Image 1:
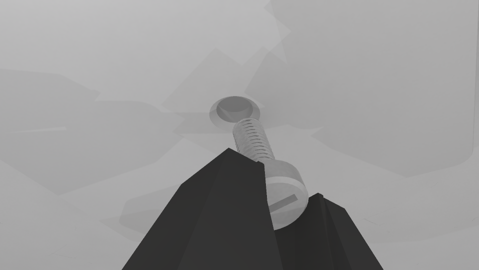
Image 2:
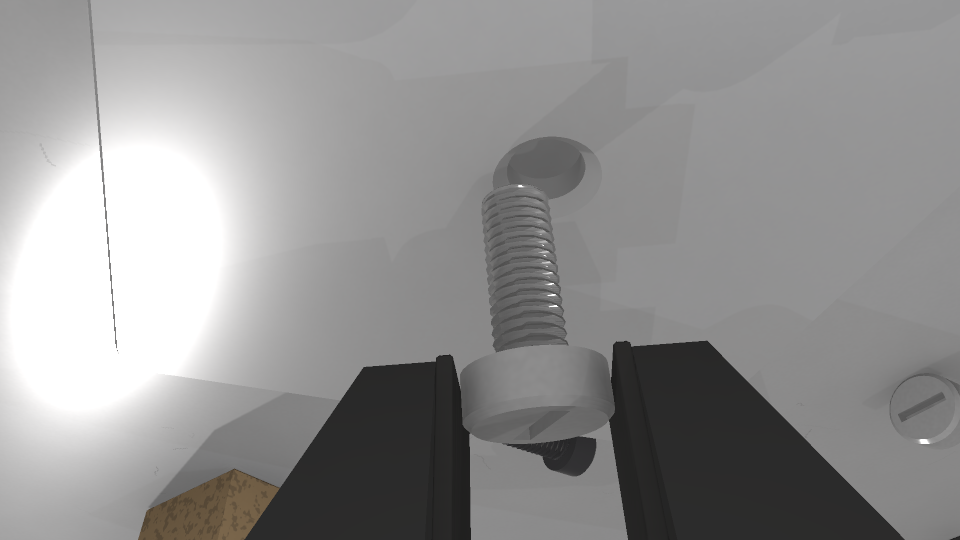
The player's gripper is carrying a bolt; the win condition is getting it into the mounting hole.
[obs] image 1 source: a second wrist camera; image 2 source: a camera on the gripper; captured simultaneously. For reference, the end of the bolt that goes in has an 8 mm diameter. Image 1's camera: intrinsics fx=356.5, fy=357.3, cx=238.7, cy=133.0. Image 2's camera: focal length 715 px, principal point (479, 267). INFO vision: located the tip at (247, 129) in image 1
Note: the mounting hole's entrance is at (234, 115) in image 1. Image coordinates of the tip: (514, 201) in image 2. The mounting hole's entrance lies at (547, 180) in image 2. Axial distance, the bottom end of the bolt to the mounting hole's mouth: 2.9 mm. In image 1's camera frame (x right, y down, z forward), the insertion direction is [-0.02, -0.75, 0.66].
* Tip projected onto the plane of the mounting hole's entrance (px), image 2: (513, 185)
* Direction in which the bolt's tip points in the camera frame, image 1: [-0.16, -0.58, 0.80]
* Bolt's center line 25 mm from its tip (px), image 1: (270, 202)

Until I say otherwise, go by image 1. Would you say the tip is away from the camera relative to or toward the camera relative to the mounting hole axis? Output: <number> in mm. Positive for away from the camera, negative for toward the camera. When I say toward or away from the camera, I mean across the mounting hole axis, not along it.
2.6
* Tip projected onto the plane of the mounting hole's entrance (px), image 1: (247, 121)

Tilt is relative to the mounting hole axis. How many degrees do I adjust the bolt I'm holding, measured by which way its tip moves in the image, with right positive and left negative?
9°

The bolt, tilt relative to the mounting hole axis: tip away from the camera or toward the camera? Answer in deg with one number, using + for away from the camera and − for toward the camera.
12

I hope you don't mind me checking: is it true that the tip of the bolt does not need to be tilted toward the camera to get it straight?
No
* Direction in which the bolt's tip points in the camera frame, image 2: [-0.07, -0.88, 0.46]
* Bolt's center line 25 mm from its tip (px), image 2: (537, 411)
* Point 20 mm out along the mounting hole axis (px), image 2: (564, 313)
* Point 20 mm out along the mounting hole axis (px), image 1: (235, 181)

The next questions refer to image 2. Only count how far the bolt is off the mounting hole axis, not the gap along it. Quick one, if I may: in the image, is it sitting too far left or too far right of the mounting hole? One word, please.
left

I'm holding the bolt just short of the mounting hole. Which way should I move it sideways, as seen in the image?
Right.

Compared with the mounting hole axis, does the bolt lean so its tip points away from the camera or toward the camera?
Toward
